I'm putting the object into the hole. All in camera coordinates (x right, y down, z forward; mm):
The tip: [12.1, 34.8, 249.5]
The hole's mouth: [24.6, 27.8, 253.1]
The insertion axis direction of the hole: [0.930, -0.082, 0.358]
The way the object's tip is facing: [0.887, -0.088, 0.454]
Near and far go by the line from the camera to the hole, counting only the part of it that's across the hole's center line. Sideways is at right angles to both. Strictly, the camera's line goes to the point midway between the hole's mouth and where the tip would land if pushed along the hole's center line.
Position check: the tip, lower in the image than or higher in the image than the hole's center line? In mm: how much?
5.6 mm lower
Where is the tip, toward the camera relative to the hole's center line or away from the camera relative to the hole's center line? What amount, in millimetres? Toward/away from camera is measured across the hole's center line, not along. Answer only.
2.2 mm away
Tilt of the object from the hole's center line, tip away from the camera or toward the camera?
Away
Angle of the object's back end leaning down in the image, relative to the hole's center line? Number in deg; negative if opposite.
1
